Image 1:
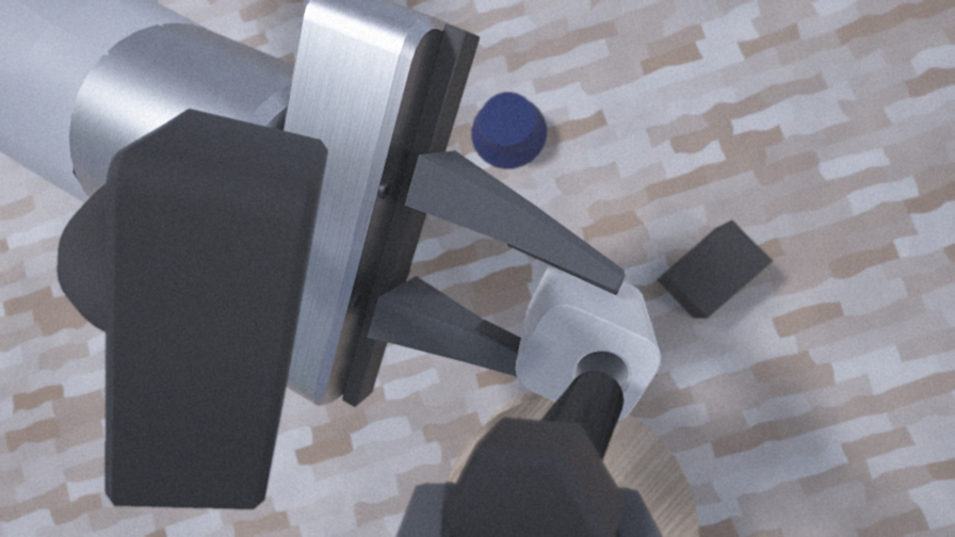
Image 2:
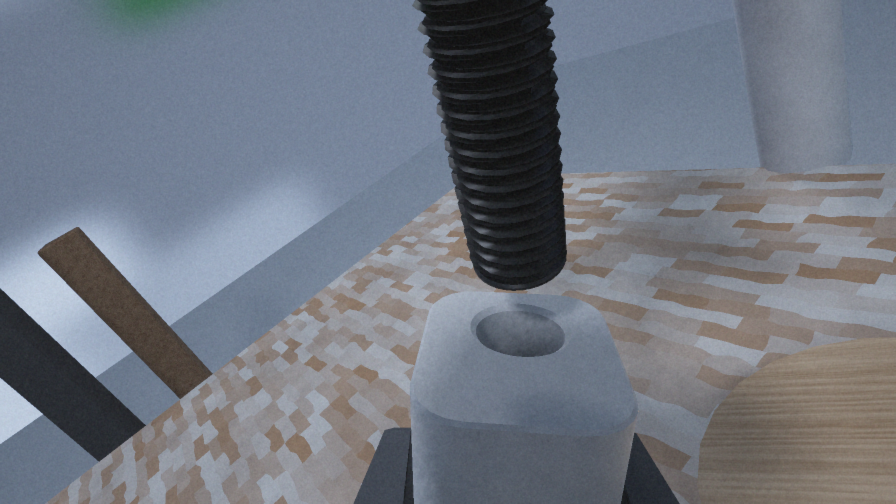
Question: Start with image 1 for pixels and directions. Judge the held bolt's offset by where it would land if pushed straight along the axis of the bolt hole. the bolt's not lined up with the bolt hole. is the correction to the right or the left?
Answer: to the right
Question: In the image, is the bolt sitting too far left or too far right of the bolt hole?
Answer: Left
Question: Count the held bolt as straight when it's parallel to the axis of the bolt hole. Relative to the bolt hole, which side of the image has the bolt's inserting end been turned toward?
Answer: Right
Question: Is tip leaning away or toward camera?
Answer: away
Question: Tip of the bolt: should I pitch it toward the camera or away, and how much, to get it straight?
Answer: Toward, 18°
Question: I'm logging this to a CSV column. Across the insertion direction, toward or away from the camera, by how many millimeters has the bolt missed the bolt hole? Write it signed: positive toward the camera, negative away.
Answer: 1.9
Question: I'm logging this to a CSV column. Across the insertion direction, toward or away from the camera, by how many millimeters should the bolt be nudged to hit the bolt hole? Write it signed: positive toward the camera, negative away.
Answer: -1.9
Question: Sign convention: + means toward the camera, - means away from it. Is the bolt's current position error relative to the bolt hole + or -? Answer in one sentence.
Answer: The error is +.
